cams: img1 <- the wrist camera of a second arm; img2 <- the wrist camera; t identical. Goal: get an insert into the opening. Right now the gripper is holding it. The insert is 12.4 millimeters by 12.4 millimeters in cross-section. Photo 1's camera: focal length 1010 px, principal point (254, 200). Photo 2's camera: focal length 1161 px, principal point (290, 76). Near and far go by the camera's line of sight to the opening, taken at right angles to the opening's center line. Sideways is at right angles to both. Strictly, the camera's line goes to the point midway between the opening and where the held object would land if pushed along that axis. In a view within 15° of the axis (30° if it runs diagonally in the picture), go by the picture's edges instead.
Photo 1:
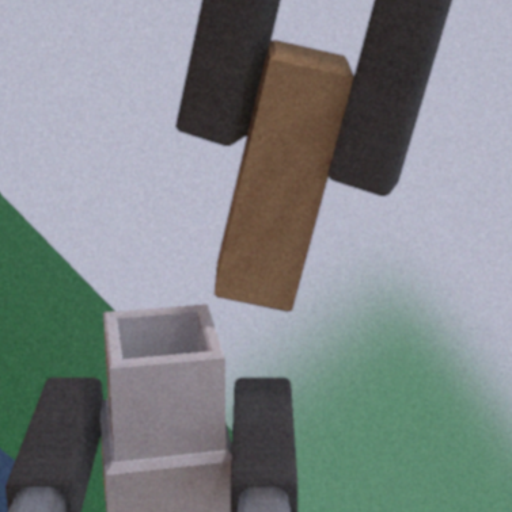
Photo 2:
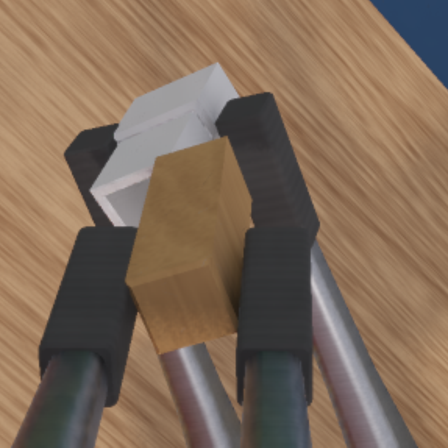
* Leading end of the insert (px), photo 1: (252, 289)
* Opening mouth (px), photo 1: (161, 332)
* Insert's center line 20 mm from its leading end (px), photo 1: (281, 174)
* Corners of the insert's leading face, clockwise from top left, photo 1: (219, 268), (284, 282), (286, 312), (217, 297)
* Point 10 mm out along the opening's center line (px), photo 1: (160, 274)
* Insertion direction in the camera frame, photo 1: [-0.01, 0.93, 0.38]
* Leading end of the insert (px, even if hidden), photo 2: (204, 176)
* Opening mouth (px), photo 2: (153, 214)
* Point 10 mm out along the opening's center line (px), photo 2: (135, 248)
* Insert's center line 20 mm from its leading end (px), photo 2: (194, 238)
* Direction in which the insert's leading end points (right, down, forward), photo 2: [0.00, -0.38, 0.93]
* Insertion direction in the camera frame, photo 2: [0.20, -0.47, 0.86]
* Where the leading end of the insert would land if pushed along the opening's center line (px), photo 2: (210, 164)
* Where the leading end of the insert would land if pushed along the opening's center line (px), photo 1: (252, 310)

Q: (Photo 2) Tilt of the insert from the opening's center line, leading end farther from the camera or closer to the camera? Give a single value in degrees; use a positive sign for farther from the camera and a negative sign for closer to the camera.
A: 10.2

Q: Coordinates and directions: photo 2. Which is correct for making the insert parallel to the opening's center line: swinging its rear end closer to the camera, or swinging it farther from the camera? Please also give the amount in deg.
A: 10.2° farther

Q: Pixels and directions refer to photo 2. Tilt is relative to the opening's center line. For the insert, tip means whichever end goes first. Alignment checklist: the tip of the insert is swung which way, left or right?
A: left

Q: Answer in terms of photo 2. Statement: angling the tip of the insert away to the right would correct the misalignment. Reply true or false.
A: true

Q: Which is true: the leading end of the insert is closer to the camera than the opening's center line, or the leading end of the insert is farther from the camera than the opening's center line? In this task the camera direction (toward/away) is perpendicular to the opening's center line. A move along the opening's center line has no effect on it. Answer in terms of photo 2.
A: Closer

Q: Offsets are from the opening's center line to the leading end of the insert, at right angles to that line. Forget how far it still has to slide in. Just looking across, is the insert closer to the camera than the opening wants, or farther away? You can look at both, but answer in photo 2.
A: closer

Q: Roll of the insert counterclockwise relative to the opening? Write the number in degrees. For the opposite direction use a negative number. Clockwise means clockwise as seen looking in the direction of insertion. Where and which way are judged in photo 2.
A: -11.0

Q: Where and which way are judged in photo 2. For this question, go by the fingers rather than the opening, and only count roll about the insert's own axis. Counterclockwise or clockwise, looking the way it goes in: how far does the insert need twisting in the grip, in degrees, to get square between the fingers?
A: clockwise, 18.4 degrees

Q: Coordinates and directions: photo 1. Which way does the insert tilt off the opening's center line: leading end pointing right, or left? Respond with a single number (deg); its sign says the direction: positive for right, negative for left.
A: -12.6

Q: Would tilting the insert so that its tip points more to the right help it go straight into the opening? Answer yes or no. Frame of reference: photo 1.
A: yes
